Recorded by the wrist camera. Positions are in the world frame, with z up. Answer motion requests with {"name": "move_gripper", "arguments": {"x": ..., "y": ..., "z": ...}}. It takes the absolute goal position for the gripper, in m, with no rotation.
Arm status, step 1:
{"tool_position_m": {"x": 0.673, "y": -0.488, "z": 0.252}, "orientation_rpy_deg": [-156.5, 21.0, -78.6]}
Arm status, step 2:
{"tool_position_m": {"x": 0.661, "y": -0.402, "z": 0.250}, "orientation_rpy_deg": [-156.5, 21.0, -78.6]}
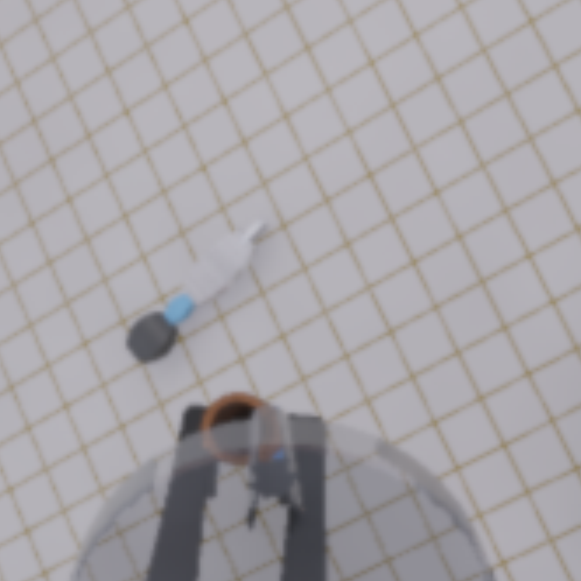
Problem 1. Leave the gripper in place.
{"name": "move_gripper", "arguments": {"x": 0.661, "y": -0.402, "z": 0.250}}

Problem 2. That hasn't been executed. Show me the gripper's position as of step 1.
{"x": 0.673, "y": -0.488, "z": 0.252}

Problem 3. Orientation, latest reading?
[-156.5, 21.0, -78.6]
